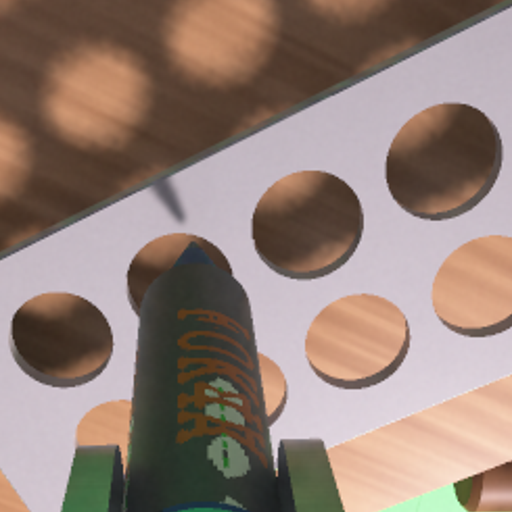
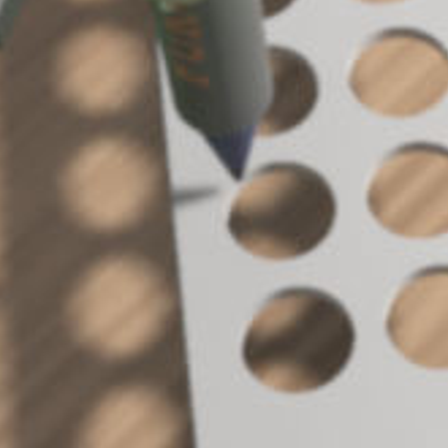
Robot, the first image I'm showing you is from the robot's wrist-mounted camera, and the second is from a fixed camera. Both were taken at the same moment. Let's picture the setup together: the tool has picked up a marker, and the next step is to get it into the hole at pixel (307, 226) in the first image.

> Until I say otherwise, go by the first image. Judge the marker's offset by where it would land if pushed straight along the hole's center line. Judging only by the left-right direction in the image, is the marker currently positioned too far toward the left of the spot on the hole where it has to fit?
Yes
